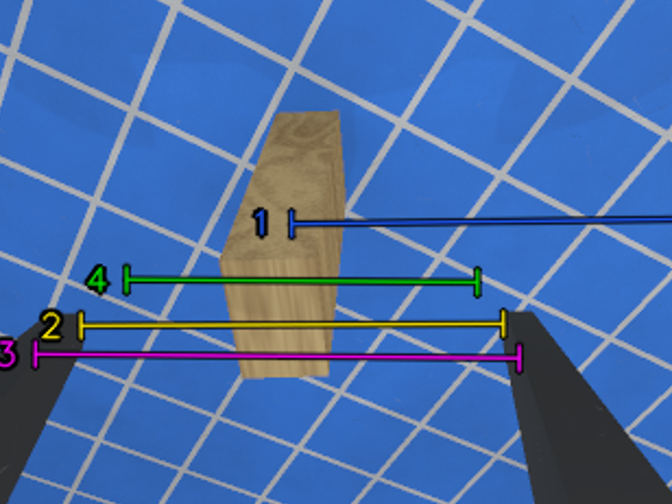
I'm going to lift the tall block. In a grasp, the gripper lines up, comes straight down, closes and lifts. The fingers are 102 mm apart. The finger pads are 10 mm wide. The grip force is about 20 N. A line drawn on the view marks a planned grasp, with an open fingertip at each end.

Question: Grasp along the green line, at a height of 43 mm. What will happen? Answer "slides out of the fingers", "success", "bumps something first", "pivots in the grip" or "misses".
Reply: success
